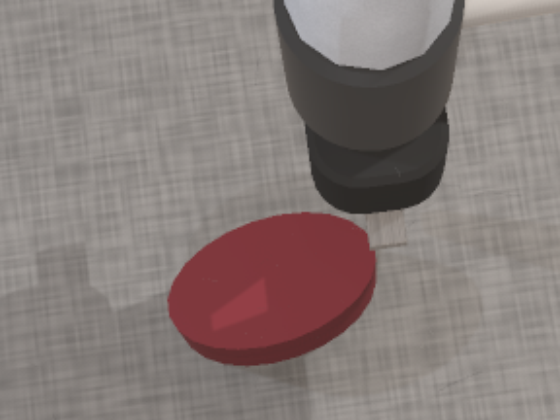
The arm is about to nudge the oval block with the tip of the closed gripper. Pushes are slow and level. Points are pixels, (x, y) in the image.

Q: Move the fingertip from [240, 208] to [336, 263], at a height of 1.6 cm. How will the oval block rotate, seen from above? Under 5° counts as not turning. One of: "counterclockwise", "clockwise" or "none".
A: clockwise
